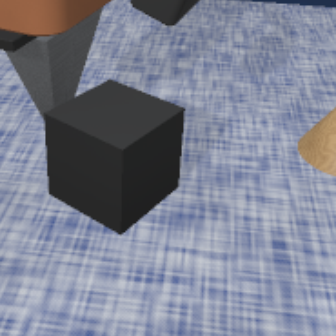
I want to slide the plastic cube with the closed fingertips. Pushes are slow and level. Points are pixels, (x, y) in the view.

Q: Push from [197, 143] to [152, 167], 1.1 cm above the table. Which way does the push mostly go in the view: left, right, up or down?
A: left

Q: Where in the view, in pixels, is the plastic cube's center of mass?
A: [115, 152]

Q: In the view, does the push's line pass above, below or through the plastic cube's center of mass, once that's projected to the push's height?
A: Below it

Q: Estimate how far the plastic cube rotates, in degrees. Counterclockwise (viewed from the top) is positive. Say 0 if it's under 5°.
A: -22
